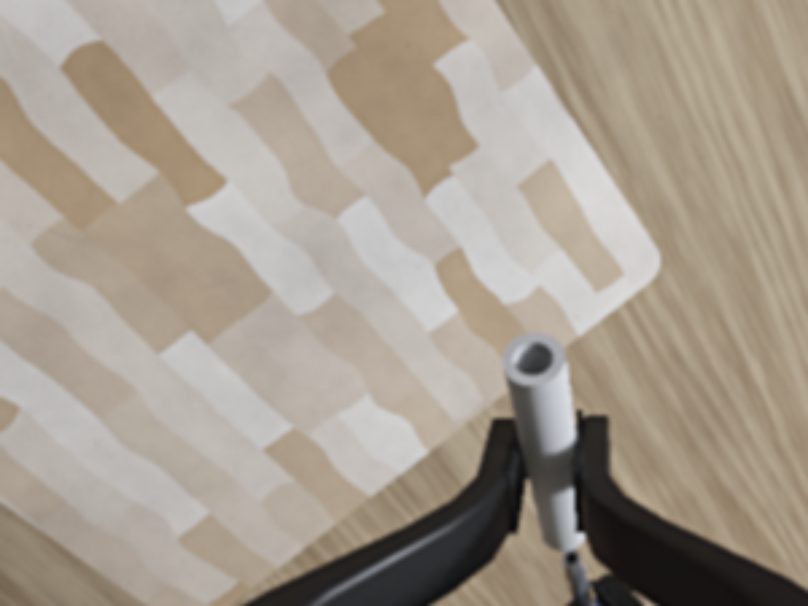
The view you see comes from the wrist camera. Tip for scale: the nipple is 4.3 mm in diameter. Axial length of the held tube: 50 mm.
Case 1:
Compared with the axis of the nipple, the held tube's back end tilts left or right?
Right

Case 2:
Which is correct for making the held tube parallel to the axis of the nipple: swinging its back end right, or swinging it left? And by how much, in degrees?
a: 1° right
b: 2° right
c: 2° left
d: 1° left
c

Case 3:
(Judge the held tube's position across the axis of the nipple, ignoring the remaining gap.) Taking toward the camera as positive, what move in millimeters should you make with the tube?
1.1 mm

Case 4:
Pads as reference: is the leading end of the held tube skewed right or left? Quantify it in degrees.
0°

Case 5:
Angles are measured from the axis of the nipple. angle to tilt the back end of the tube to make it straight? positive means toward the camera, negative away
-2°
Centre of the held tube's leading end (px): (563, 531)
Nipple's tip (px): (571, 558)
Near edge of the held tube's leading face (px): (569, 551)
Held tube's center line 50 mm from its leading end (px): (533, 359)
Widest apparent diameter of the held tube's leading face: 45 px
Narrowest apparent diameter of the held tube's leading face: 42 px
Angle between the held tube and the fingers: 56°
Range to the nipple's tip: 15.6 cm
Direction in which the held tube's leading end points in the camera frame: [0.02, 0.52, 0.85]
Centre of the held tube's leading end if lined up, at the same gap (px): (565, 536)
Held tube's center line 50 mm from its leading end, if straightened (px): (513, 351)
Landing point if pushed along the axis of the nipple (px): (569, 552)
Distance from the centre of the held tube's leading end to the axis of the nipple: 1.1 mm
